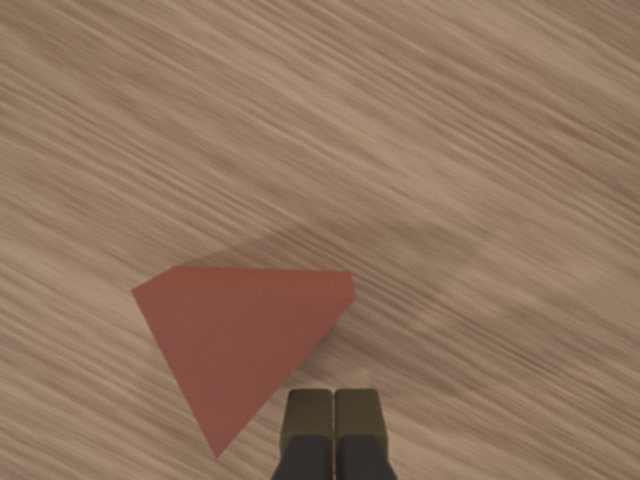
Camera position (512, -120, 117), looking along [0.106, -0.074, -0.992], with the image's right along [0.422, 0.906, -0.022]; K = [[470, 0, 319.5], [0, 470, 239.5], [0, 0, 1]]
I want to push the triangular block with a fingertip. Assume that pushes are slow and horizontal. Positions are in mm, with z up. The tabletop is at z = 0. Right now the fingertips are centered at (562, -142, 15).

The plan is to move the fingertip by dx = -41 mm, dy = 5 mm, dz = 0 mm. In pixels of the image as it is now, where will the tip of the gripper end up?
(278, 250)

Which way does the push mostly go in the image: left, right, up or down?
up

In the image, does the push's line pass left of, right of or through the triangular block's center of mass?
Right of it

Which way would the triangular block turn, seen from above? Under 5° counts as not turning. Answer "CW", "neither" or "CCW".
CCW

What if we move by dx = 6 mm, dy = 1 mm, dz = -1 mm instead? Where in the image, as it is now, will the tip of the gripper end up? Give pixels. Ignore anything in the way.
(348, 434)
